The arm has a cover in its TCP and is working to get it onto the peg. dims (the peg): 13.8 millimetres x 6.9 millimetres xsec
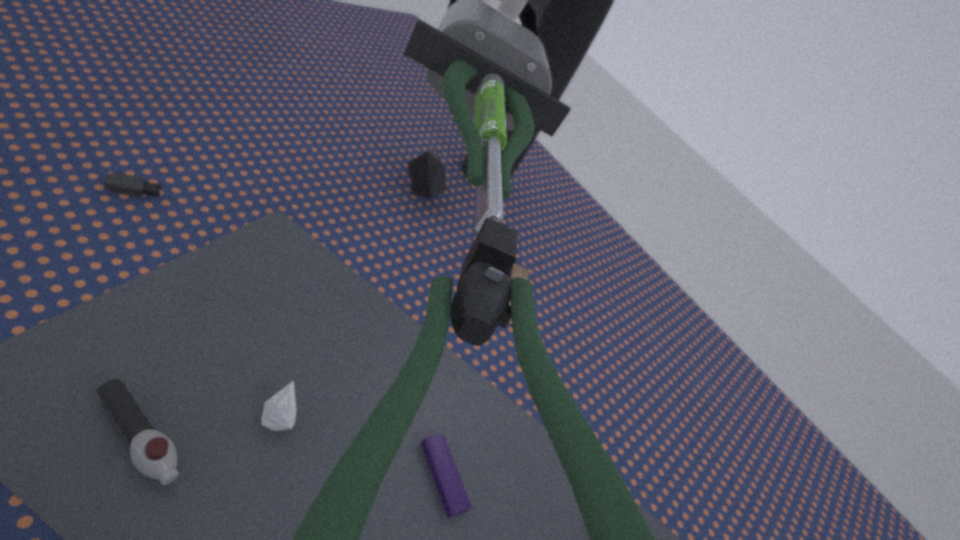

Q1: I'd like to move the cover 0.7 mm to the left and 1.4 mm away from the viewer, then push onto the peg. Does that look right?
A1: Not yet. Swing the cover's tail end 5 degrees to the right and 11 degrees away from the viewer, pivoting on its leading end. Turn it 5 degrees clockwise, as seen from its tail end. Then make that move, and slide it straight on.
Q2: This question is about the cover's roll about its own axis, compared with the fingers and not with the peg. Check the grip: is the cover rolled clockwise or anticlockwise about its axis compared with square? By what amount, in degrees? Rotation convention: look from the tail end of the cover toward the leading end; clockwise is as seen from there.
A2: 23 degrees clockwise
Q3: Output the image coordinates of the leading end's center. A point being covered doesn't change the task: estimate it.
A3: [490, 247]
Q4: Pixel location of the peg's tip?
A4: [488, 226]
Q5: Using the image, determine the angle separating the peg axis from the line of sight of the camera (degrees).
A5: 35
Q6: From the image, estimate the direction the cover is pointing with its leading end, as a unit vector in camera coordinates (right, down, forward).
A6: [0.10, -0.49, 0.87]
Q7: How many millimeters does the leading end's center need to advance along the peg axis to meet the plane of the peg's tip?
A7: 14.3 mm
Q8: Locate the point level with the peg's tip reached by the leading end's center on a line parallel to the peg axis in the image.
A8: [490, 223]
